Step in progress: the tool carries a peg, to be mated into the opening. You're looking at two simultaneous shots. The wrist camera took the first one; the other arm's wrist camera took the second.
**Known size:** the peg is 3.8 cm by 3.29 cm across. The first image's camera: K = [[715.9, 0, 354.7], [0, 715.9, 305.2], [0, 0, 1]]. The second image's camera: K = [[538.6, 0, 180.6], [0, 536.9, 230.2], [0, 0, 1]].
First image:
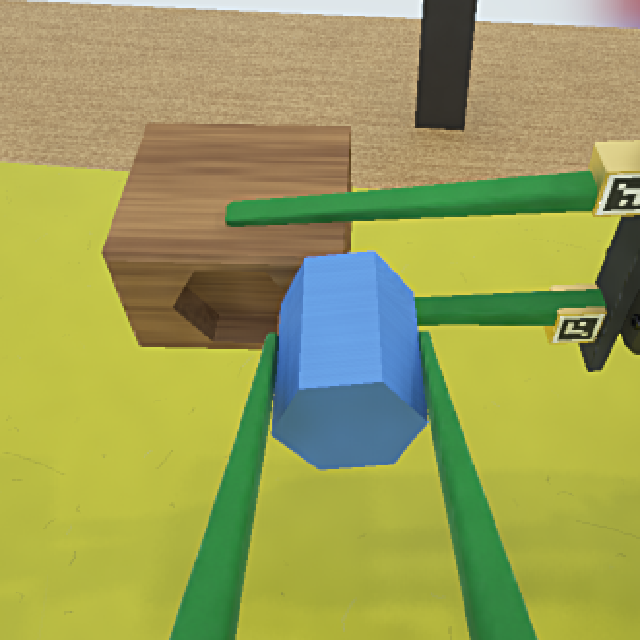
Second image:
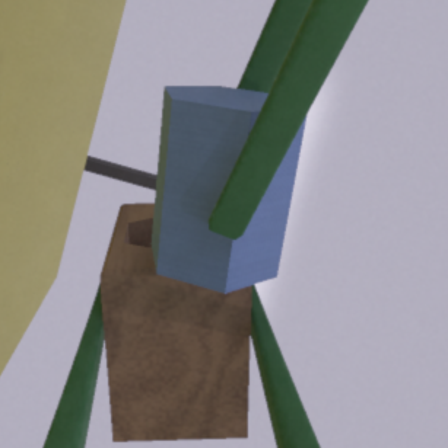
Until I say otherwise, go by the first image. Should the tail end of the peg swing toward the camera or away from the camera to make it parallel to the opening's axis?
away
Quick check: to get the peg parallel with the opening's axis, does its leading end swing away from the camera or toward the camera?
toward
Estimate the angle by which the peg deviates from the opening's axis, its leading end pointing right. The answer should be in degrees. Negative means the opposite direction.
-2
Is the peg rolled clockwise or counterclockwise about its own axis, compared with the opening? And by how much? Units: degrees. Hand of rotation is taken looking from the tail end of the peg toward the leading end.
6 deg counterclockwise
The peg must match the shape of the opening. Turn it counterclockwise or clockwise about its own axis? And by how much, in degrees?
6 deg clockwise
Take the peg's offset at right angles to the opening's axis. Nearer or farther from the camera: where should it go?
farther
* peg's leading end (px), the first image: (347, 298)
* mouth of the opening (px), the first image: (237, 309)
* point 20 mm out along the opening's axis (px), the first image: (227, 364)
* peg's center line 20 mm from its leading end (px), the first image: (347, 350)
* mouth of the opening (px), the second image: (175, 231)
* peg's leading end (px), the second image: (211, 259)
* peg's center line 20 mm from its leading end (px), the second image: (220, 193)
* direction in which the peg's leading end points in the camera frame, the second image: [-0.10, 0.92, 0.39]
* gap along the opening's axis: 3 mm
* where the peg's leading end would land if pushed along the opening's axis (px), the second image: (211, 270)
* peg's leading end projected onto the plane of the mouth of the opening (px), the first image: (347, 289)
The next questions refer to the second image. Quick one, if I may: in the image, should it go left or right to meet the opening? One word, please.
left
